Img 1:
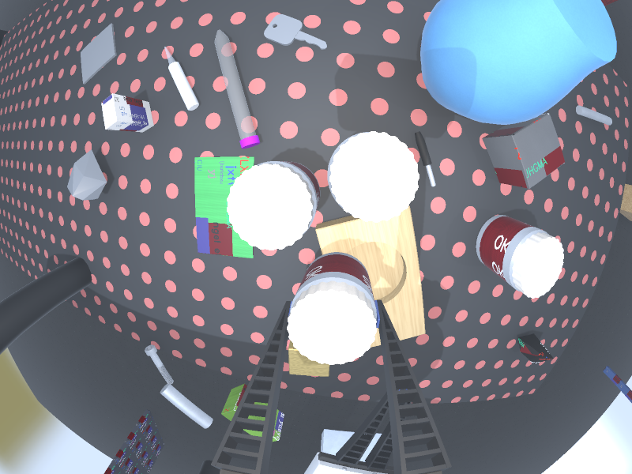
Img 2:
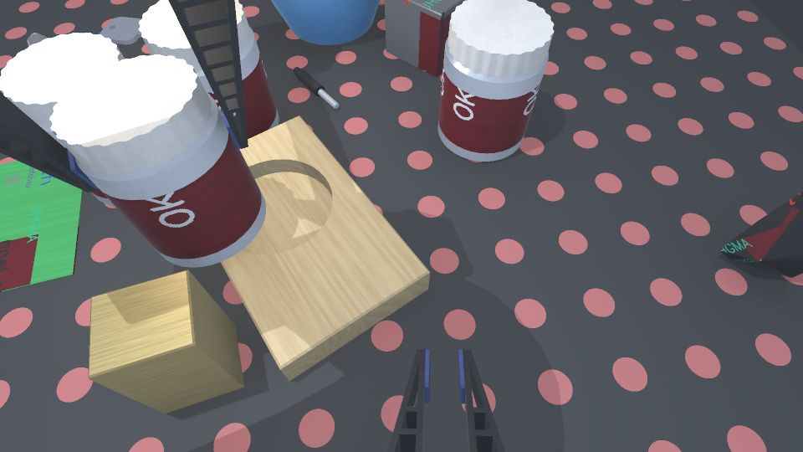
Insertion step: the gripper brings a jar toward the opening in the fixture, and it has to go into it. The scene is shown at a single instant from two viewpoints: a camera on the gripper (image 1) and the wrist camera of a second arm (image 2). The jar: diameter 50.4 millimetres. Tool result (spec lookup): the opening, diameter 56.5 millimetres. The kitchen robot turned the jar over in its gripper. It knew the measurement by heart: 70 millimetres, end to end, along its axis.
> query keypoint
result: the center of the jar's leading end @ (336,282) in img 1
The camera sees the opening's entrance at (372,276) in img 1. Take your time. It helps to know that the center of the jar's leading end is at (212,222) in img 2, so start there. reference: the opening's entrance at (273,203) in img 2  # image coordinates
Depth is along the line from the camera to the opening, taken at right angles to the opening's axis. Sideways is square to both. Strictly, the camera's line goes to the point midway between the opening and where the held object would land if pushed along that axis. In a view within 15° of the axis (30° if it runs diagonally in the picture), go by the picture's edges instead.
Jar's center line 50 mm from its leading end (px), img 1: (333,313)
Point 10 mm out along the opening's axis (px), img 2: (268,190)
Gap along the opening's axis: 4.1 mm
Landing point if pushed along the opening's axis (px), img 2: (216,227)
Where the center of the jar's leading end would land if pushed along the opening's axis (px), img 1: (336,280)
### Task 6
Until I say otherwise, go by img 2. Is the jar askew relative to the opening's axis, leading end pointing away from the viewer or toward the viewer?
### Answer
Toward
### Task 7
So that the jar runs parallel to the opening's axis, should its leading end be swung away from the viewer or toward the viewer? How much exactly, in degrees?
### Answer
Away, 5°
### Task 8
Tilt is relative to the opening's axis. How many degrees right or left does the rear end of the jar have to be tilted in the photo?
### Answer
2° right.
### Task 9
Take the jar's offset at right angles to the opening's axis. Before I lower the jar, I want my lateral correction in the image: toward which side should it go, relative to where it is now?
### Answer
The right.
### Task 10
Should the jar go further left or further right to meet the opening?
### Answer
right
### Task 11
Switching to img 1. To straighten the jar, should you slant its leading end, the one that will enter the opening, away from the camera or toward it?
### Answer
toward
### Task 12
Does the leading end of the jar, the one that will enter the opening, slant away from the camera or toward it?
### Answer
away
